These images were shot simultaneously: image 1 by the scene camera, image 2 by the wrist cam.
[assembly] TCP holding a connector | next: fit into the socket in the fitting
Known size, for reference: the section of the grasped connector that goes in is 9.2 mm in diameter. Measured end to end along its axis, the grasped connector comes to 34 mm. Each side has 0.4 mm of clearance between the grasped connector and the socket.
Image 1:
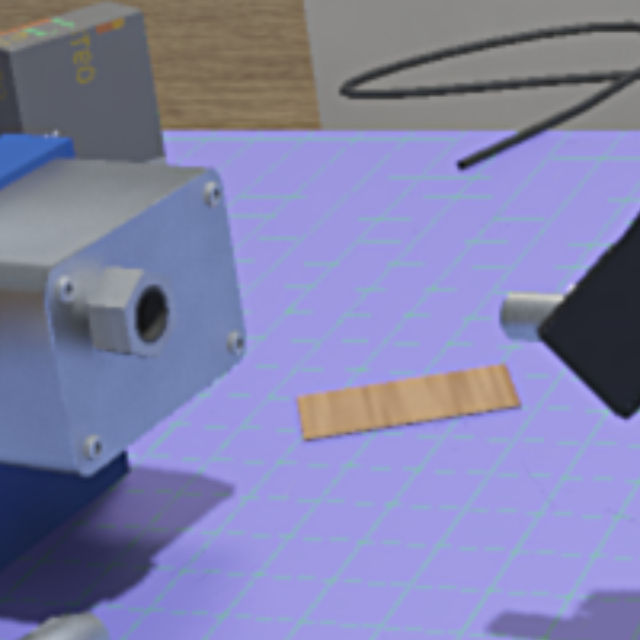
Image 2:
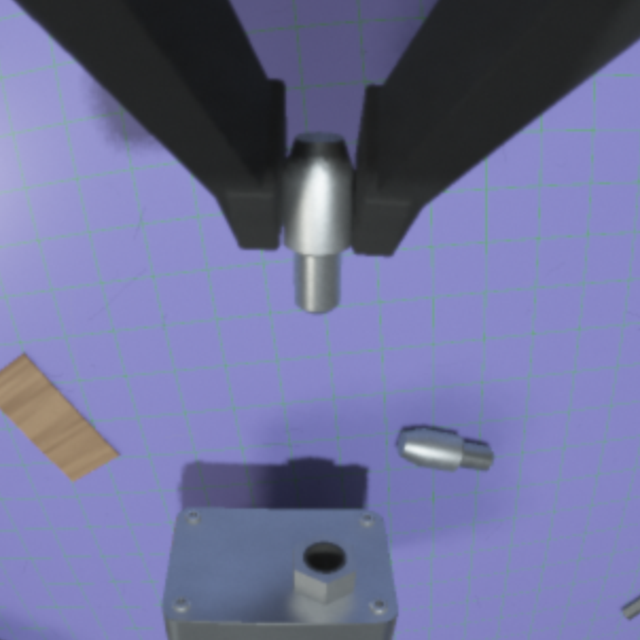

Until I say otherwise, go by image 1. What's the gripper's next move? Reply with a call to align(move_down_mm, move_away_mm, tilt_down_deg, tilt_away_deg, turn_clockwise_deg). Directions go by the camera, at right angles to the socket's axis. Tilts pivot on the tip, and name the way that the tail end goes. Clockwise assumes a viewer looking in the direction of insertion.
align(6.3, -3.7, 2, -2, 0)
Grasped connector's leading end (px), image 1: (506, 315)
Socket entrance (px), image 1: (151, 314)
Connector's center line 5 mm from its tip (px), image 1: (531, 316)
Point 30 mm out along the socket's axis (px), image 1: (279, 327)
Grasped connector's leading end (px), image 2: (317, 307)
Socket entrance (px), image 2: (324, 557)
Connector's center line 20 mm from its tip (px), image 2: (318, 211)
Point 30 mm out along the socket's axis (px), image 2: (331, 473)
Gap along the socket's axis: 76 mm
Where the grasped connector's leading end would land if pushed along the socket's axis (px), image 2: (303, 568)
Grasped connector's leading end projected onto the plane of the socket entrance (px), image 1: (165, 283)

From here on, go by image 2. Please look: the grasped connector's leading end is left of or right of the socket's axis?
Left

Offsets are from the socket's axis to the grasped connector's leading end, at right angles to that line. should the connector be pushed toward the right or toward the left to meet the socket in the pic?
toward the right
